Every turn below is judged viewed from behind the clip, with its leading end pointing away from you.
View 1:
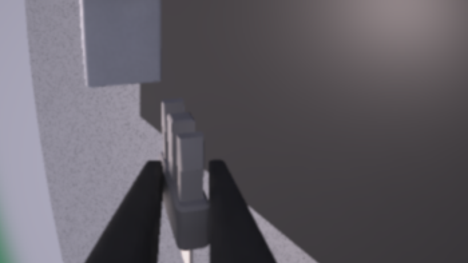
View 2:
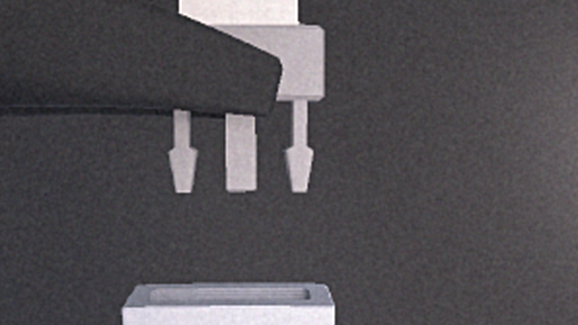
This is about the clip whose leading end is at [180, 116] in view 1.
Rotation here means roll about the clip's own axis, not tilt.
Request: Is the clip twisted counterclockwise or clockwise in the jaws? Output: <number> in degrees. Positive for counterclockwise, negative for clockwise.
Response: -14.6
